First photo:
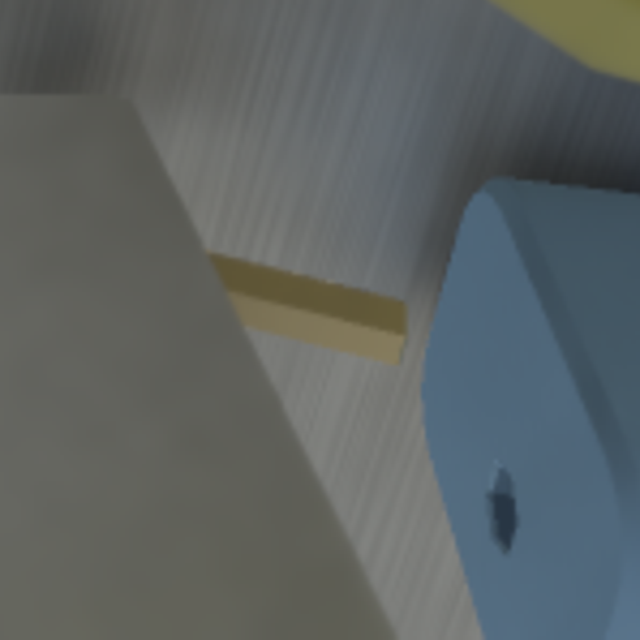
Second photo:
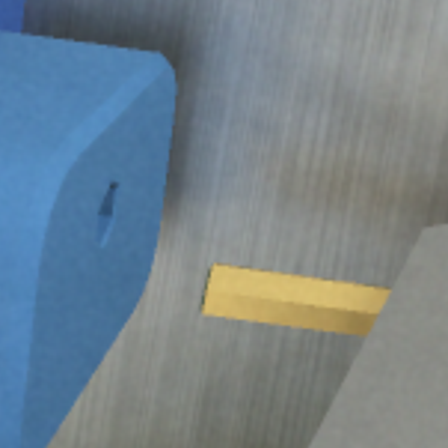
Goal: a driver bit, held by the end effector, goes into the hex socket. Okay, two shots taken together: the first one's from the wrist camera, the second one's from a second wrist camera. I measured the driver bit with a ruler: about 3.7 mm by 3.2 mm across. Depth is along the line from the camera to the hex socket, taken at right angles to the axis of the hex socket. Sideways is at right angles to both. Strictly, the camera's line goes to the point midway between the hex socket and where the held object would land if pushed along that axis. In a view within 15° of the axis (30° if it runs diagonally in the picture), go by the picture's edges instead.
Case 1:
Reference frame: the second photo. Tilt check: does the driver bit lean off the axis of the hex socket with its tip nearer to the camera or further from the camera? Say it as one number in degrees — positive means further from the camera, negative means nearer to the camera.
-7
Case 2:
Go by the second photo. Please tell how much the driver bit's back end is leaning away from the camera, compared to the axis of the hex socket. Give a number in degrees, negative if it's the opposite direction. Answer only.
7
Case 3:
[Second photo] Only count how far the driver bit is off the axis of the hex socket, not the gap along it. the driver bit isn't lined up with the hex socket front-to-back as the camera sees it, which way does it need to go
forward, toward the camera
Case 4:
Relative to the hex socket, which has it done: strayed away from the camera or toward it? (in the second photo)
away
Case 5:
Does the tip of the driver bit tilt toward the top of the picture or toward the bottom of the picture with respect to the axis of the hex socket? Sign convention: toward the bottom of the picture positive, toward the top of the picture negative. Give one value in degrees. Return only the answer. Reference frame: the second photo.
0
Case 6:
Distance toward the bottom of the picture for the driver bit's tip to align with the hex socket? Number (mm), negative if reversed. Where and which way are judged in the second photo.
-4
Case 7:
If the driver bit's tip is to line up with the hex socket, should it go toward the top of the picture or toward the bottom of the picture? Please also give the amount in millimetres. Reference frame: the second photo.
4 mm up
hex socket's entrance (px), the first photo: (501, 507)
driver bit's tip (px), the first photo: (400, 332)
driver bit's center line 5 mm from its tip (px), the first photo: (313, 310)
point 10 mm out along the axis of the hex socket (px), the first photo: (322, 487)
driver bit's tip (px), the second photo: (205, 287)
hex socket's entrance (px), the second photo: (108, 214)
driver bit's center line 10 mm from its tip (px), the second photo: (345, 307)
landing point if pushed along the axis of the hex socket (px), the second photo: (120, 276)
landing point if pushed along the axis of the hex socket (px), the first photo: (504, 344)
